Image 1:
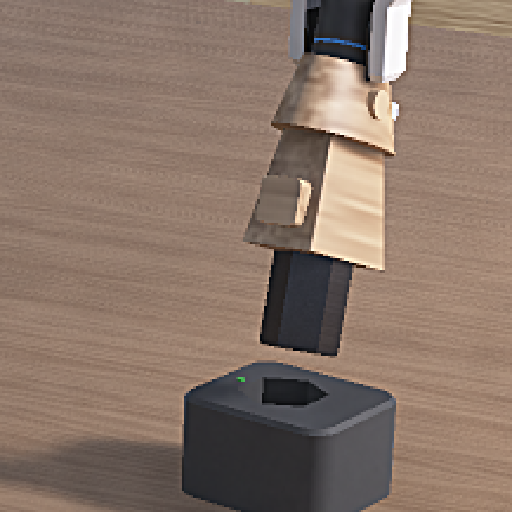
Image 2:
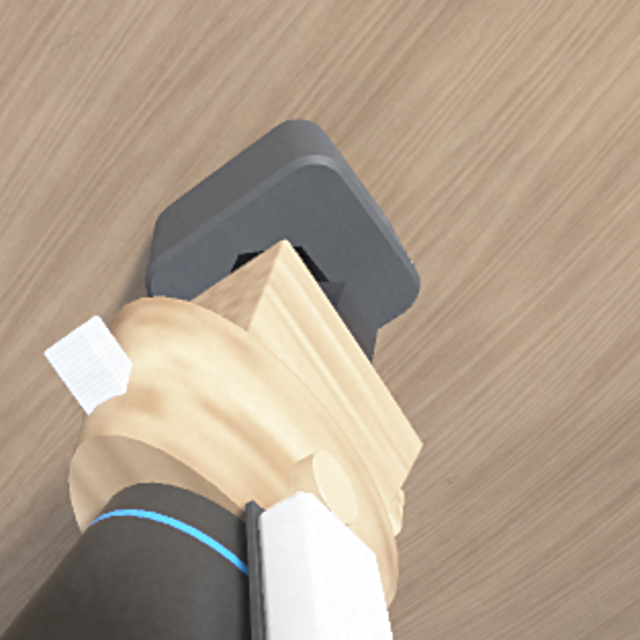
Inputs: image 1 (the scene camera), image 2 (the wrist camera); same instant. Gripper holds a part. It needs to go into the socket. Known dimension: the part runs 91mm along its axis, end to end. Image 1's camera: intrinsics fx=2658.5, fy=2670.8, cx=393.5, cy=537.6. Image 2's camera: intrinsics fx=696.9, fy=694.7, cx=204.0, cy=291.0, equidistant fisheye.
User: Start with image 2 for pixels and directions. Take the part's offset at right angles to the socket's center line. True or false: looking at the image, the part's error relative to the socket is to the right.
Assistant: True

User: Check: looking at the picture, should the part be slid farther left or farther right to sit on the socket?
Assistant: Farther left

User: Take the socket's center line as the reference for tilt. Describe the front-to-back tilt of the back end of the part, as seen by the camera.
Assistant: Leaning toward the camera

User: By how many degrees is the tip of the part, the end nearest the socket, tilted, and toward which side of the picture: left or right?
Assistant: 13° to the right

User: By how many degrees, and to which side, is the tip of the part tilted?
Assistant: 13° to the right

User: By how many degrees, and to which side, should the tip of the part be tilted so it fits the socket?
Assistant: 13° to the left
